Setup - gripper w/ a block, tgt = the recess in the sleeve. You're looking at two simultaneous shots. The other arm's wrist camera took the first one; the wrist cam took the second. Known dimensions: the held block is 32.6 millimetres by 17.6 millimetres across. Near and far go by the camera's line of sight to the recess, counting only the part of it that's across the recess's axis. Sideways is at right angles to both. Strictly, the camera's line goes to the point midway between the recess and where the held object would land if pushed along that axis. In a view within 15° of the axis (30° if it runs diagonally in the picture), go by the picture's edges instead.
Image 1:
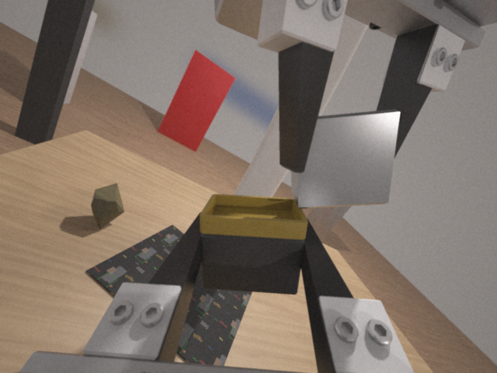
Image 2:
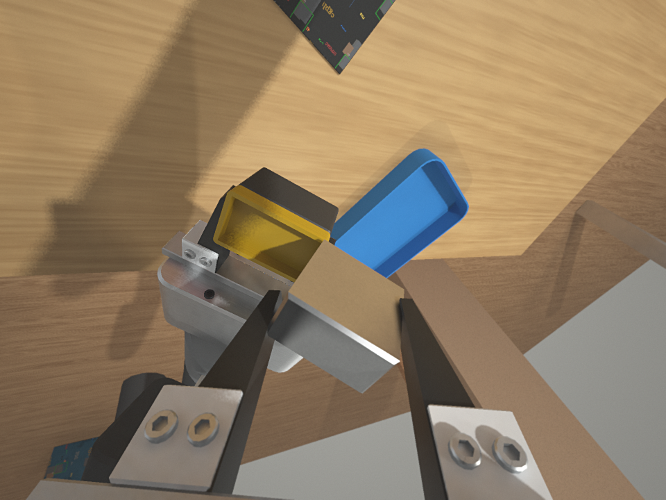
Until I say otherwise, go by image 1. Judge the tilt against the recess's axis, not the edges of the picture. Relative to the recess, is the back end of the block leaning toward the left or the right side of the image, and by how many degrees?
Toward the left side, 7 degrees

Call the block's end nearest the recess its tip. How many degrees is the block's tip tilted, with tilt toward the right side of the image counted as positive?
7°

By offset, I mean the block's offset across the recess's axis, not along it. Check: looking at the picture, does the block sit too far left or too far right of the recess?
Too far right

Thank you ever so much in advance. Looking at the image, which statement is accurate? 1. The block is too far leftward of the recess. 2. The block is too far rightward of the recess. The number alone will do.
2

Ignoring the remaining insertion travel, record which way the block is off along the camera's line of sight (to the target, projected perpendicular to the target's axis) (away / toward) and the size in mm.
Away, 11.3 mm

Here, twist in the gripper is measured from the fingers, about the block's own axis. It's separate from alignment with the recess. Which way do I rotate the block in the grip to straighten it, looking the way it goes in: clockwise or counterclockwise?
counterclockwise

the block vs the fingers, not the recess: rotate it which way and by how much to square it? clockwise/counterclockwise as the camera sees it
counterclockwise, 27°

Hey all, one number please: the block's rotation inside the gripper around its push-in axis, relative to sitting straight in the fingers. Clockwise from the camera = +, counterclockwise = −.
27°
